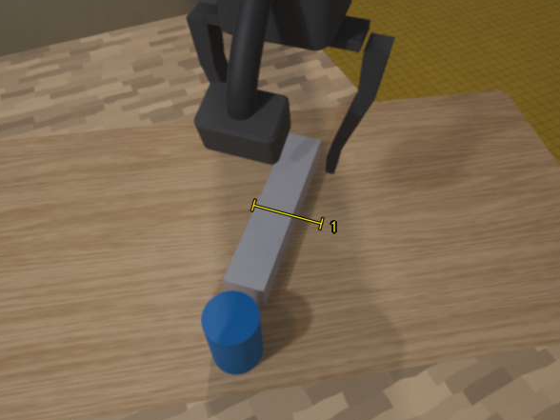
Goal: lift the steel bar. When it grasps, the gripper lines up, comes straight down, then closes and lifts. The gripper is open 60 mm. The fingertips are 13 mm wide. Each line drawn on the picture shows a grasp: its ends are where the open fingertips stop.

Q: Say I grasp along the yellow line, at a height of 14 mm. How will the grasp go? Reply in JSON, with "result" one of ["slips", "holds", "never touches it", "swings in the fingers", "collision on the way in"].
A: {"result": "holds"}
